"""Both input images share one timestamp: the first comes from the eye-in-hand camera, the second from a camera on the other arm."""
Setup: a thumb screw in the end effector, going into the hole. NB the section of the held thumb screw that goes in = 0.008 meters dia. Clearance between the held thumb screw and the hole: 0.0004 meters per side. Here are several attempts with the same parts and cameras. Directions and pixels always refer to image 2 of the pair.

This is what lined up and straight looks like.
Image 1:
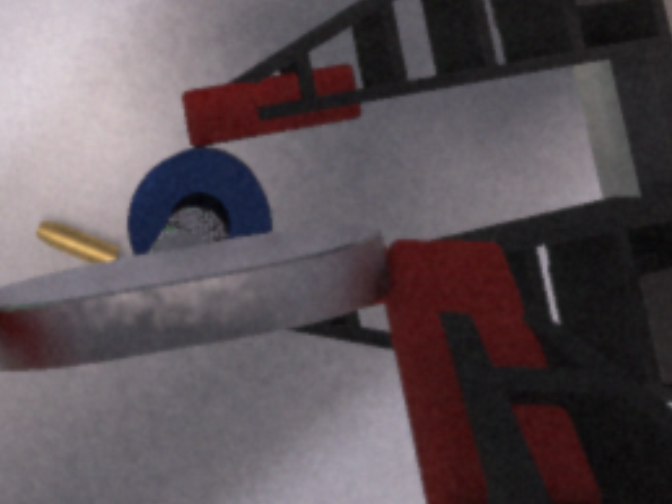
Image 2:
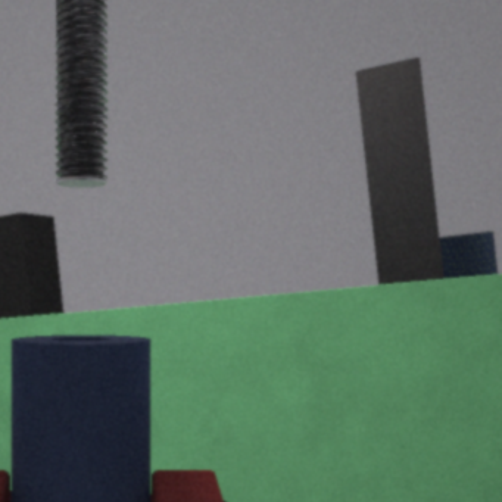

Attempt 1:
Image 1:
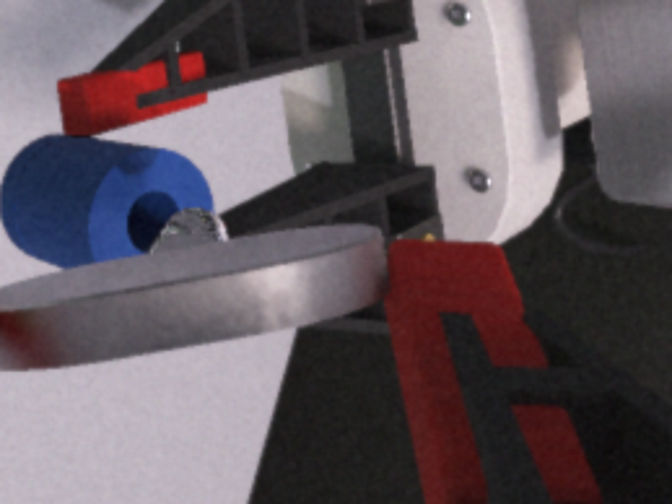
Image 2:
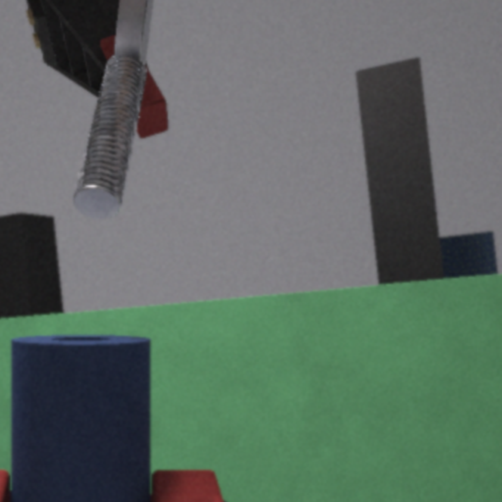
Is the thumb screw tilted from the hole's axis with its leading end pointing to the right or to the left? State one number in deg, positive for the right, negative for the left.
-10
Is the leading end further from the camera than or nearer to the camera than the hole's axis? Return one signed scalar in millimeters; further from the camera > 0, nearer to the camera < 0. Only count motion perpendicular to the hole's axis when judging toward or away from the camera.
6.2
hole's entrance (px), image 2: [81, 339]
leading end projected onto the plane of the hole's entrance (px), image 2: [96, 336]

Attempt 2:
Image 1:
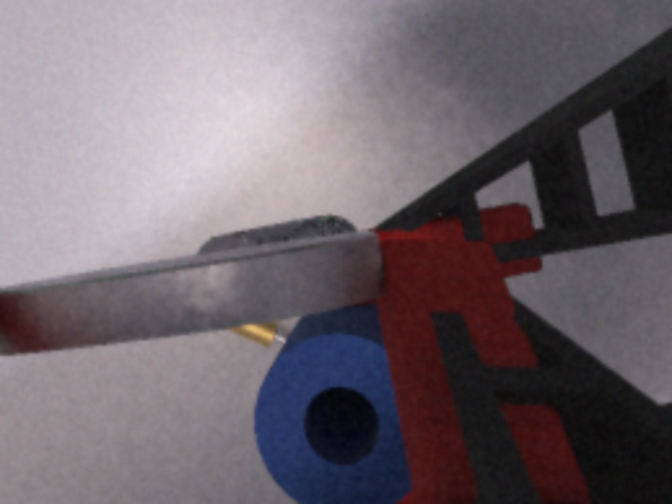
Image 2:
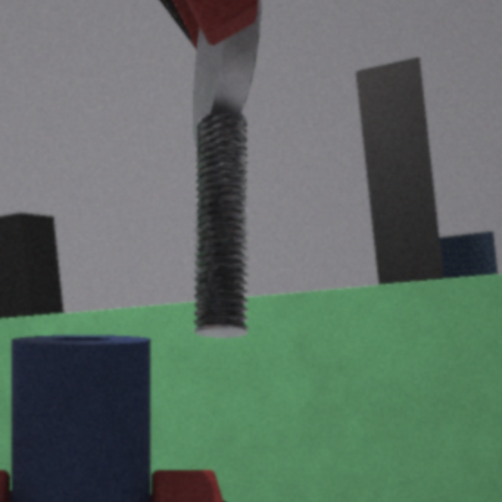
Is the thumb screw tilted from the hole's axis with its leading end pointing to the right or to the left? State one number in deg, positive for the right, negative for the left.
-2
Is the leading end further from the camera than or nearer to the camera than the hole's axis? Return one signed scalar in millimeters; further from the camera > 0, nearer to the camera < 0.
-1.5
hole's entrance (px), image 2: [81, 339]
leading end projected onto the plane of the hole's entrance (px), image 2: [220, 340]

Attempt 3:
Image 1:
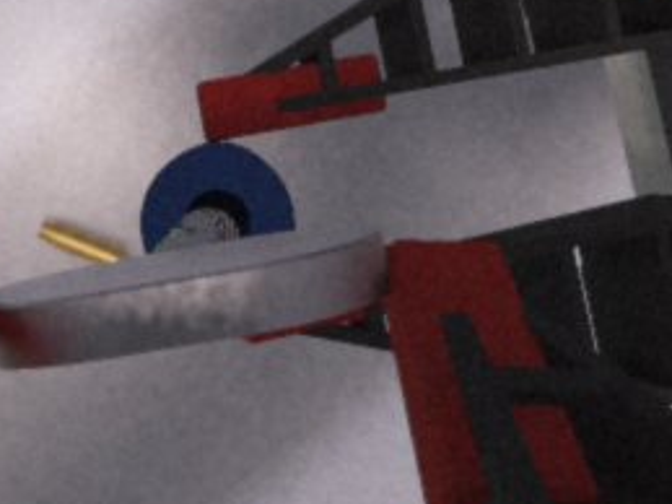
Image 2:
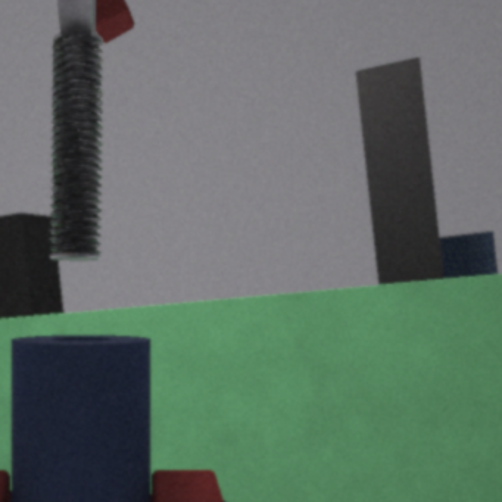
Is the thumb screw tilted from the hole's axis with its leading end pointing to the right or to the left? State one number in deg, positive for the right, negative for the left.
-1
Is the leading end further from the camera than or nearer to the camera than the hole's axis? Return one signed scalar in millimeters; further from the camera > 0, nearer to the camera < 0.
1.3
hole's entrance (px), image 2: [81, 339]
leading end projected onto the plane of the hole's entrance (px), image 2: [75, 338]

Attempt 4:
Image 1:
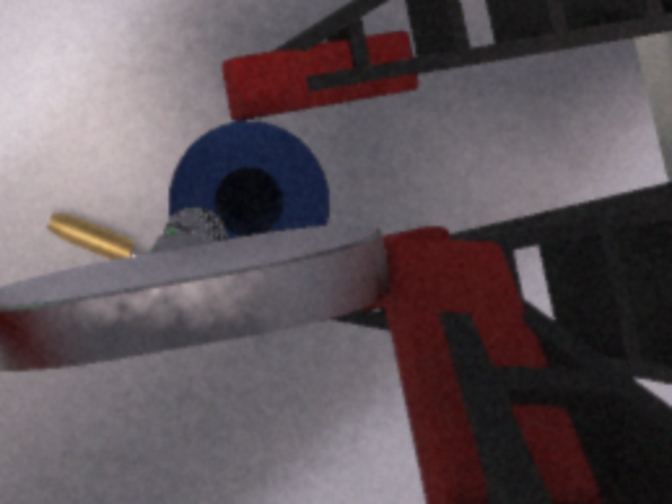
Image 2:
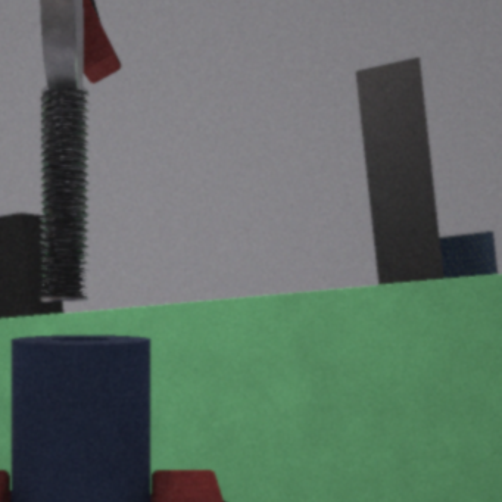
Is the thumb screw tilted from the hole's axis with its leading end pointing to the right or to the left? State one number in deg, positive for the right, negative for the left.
0
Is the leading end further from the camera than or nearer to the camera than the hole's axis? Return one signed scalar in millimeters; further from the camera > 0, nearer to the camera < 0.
7.5
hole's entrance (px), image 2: [81, 339]
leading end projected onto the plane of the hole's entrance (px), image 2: [64, 335]

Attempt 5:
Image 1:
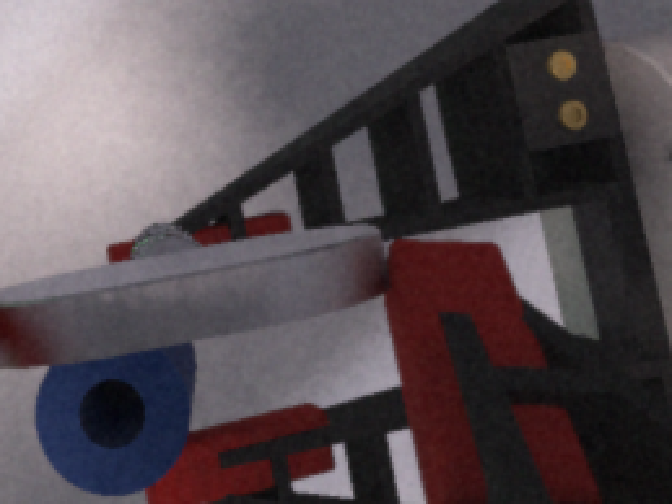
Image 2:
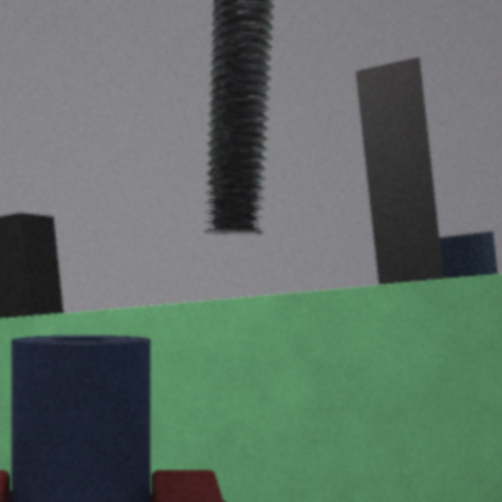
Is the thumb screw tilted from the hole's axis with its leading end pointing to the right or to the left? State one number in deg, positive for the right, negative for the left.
-2
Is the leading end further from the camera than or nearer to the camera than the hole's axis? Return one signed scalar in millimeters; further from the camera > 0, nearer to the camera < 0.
-9.6
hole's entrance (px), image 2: [81, 339]
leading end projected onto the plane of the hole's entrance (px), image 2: [233, 344]
